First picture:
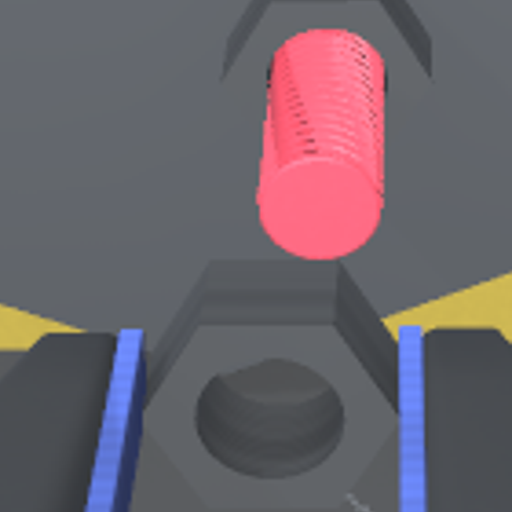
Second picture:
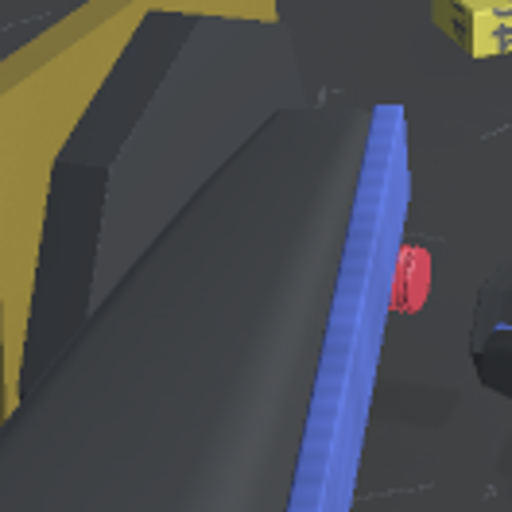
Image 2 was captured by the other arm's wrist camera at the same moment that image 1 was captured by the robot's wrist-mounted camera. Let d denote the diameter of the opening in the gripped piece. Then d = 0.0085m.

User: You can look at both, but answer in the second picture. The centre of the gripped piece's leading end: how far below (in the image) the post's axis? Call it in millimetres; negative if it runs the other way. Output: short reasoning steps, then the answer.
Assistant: Leading end at (491, 322), post at (419, 280)
Gap along the axis ≈ 10.0 mm
Pushed straight on, it lands at (413, 312)
Its miss has a component of 32.4 px down in the image
Scale that way ≈ 8.54 px/mm
Offset = 32.4 / 8.54 = 3.8 mm
=> 3.8

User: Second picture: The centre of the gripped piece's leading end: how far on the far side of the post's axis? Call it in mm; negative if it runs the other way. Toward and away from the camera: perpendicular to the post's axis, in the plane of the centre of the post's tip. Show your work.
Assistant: The second picture: leading end at (491, 322), post at (419, 280)
The first picture: leading end at (278, 347), post at (319, 210)
Let g be the gap along the axis, d the offset away from the second picture's camera, and s the offset downward in the second picture
s ≈ 3.8 mm
In the second picture it looks 9.2 mm out along the axis: 0.94 g + 0.34 d = 9.2
In the first picture it looks -2.0 mm across the axis (right is positive): 0.91 d - 0.41 s = -2.0
Solving: g = 10.0 mm, d = -0.5 mm
=> -0.5

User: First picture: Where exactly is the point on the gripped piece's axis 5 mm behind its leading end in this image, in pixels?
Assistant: (272, 399)

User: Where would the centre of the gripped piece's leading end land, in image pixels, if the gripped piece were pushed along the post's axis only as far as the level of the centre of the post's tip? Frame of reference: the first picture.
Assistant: (285, 252)
